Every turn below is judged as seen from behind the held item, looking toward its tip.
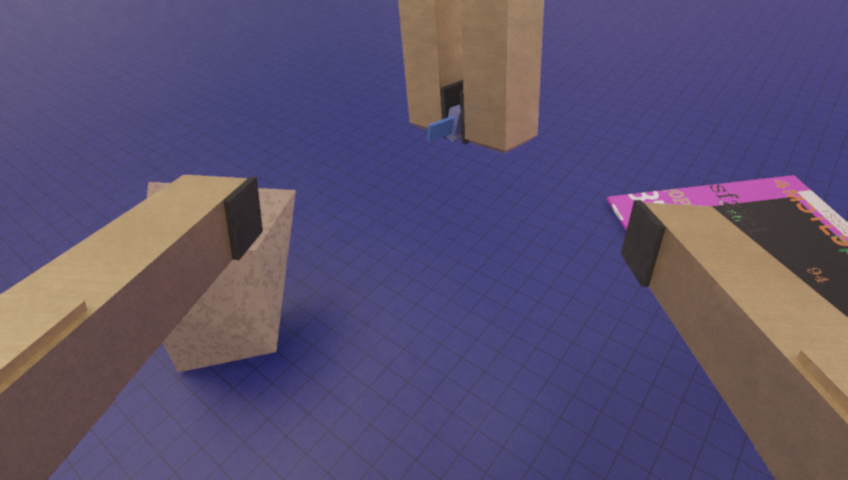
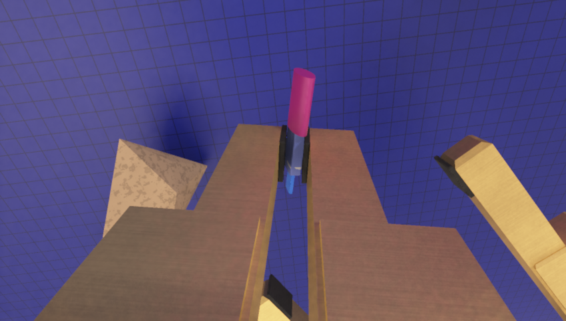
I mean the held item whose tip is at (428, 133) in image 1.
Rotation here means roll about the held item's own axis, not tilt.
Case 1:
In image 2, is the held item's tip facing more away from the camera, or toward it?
away
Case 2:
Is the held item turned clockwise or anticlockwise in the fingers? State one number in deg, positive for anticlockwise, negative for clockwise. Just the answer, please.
16
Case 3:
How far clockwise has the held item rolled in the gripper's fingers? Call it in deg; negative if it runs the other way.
-16
